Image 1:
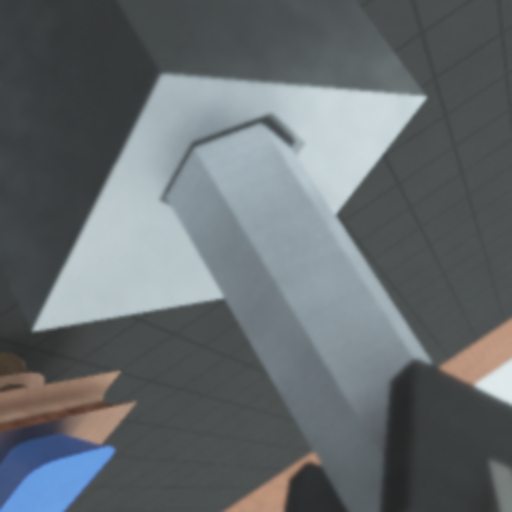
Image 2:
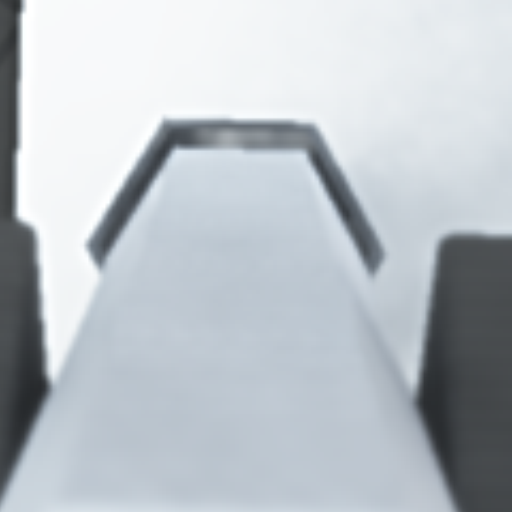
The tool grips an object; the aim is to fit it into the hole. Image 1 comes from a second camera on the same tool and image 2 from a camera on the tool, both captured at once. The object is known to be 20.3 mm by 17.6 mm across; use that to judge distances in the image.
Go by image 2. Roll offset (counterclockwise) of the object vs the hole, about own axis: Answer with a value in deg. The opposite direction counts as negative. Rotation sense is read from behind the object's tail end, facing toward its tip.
0

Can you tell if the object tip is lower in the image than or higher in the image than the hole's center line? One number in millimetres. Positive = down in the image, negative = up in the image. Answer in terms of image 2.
0.9

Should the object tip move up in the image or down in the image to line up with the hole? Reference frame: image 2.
up
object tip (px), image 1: [230, 172]
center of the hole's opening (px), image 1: [235, 170]
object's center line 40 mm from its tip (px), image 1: [369, 395]
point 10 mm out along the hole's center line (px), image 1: [267, 221]
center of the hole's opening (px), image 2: [235, 250]
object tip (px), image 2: [236, 261]
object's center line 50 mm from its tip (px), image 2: [232, 413]
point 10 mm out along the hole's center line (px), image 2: [234, 271]
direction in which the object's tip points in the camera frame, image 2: [0.00, -0.01, 1.00]
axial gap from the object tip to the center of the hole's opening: 0.2 mm
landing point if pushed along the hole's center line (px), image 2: [236, 261]
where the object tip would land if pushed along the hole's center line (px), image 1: [230, 171]

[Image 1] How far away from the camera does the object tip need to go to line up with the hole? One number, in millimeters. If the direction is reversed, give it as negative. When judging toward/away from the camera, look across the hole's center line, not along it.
0.5

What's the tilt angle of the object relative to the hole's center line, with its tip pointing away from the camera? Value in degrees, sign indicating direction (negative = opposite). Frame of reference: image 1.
0
